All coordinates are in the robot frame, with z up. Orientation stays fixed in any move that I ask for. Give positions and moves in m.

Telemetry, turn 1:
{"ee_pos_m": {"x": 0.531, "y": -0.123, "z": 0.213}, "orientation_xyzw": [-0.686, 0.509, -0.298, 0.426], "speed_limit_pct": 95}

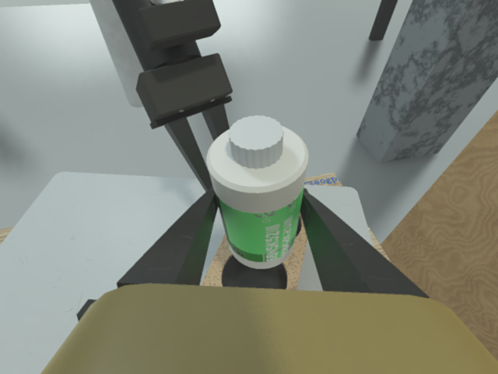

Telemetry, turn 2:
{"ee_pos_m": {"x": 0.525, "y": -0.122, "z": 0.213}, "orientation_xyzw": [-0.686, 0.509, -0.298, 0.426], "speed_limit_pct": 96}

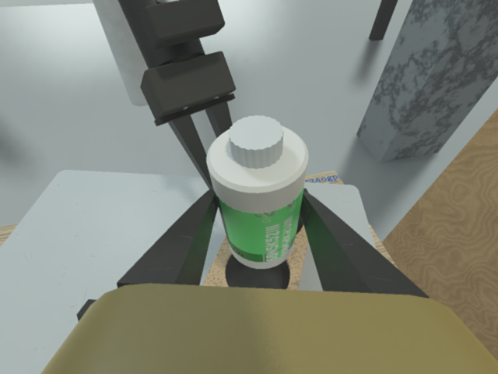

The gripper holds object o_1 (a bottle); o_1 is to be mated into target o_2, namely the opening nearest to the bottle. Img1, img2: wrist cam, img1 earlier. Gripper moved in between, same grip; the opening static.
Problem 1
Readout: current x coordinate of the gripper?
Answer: 0.525 m
